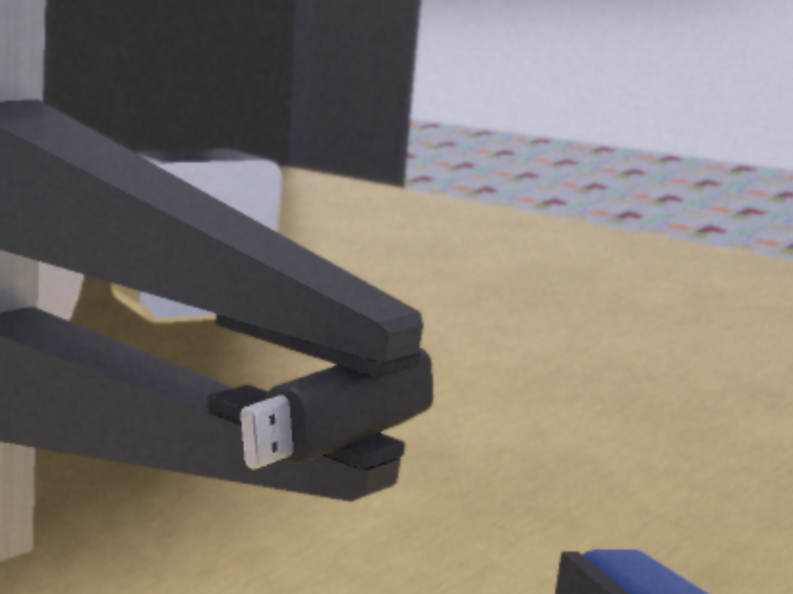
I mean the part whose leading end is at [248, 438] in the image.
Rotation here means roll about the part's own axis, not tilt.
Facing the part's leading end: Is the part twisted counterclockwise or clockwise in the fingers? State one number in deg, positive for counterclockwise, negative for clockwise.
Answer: 12

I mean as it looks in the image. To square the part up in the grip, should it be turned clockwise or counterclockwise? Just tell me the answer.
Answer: Clockwise

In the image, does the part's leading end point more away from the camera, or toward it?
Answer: Toward
